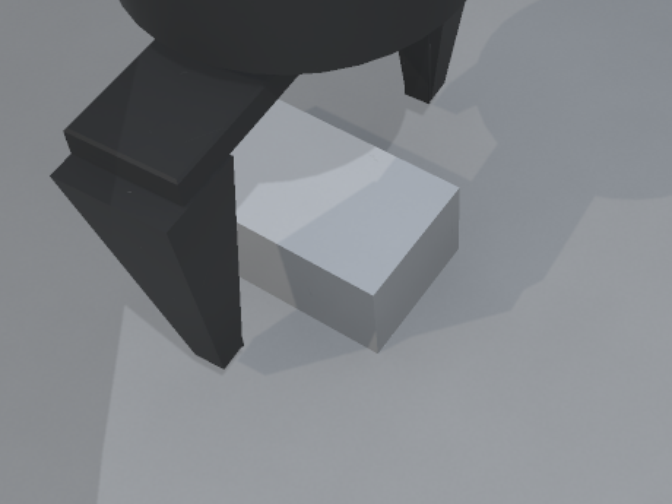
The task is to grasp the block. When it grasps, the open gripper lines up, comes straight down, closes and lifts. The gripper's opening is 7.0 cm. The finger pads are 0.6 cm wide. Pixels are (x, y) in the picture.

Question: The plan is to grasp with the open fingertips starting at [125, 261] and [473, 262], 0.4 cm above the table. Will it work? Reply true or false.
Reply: false
